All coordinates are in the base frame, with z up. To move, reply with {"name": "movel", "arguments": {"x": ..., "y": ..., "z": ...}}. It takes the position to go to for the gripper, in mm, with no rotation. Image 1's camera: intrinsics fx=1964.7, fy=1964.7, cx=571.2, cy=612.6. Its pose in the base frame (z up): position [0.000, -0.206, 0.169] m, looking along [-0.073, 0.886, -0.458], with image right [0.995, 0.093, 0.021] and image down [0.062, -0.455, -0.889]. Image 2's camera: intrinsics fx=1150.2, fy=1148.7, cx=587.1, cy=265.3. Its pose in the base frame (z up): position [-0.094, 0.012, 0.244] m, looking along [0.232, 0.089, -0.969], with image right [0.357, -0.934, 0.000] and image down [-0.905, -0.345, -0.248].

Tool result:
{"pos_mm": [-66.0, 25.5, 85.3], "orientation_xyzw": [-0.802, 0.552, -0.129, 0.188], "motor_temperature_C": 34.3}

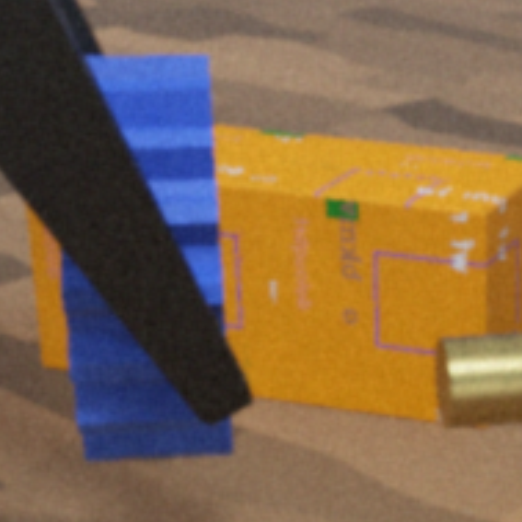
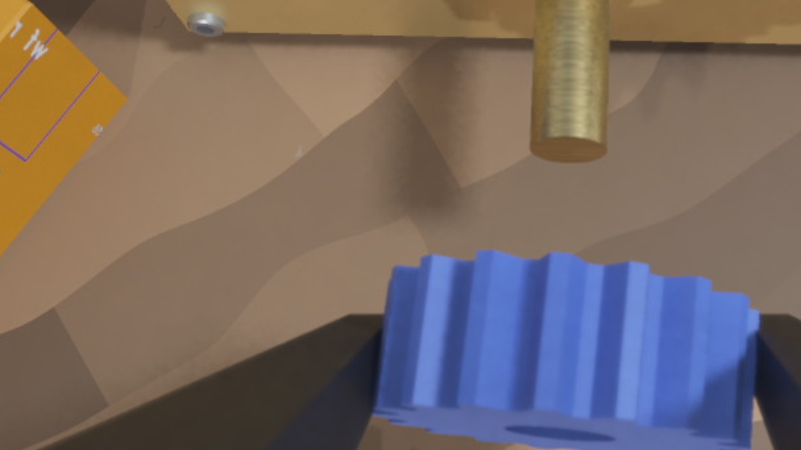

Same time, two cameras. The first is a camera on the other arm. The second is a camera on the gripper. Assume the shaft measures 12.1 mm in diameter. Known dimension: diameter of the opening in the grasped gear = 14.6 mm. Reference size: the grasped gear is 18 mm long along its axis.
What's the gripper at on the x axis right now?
-66.0
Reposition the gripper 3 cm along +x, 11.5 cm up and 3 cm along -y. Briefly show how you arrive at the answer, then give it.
Now at [-66.0, 25.5, 85.3]
Move by [30.0, -30.0, 115.0]
x: -66.0 + 30.0 = -36.0
y: 25.5 - 30.0 = -4.5
z: 85.3 + 115.0 = 200.3
So: {"name": "movel", "arguments": {"x": -36.0, "y": -4.5, "z": 200.3}}
